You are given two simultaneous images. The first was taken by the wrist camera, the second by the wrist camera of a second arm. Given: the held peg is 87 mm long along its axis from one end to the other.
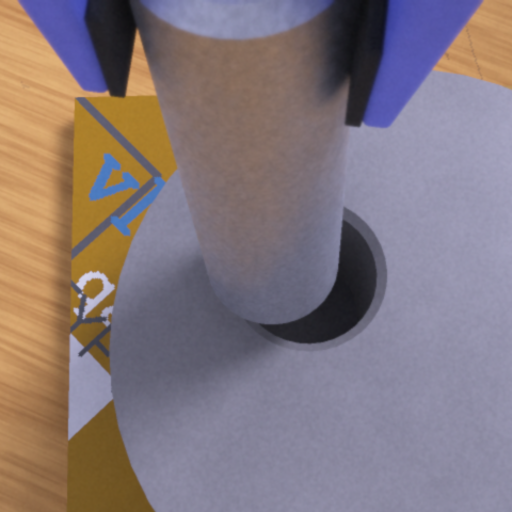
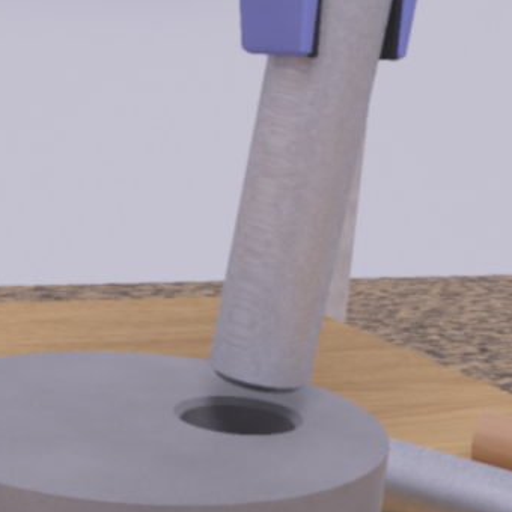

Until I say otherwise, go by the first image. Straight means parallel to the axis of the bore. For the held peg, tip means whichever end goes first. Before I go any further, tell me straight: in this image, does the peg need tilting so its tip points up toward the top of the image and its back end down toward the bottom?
Yes
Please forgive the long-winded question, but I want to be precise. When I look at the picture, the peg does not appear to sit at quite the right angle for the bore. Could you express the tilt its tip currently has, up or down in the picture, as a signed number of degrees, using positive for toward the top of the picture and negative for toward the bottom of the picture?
-5°
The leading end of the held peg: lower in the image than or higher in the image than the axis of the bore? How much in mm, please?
0.4 mm lower
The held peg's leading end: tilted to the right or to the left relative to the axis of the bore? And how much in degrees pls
3 deg right
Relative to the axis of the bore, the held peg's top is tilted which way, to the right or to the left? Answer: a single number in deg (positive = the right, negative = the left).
-3
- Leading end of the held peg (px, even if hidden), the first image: (272, 265)
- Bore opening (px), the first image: (307, 273)
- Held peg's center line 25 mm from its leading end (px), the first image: (267, 206)
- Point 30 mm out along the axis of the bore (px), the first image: (318, 222)
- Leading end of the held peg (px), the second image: (257, 379)
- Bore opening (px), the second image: (238, 414)
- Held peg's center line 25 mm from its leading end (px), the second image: (280, 266)
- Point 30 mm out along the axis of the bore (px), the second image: (250, 275)
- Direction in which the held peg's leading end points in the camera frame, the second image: [-0.18, 0.94, 0.29]
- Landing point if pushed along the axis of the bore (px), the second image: (254, 409)
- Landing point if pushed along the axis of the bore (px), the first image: (272, 275)
